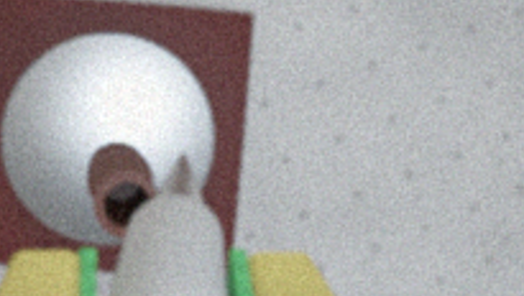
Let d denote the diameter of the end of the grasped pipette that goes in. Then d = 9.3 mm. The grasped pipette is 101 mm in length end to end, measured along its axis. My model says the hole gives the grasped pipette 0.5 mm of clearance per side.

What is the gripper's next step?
Tilt the grasped pipette's back end 7° right and 7° up in the image, pivoting on its tip. Shift the grasped pipette 8.5 mm left and 12.6 mm down in the image. Then push it straight in.
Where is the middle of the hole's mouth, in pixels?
(127, 205)
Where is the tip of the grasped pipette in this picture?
(182, 158)
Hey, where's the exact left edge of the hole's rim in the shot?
(103, 205)
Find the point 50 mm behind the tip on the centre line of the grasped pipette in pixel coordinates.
(174, 237)
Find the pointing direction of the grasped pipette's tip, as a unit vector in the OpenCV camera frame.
[0.11, -0.30, 0.95]
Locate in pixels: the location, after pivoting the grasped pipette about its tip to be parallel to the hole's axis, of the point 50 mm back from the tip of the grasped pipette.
(223, 191)
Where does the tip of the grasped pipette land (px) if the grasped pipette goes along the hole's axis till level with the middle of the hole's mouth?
(167, 146)
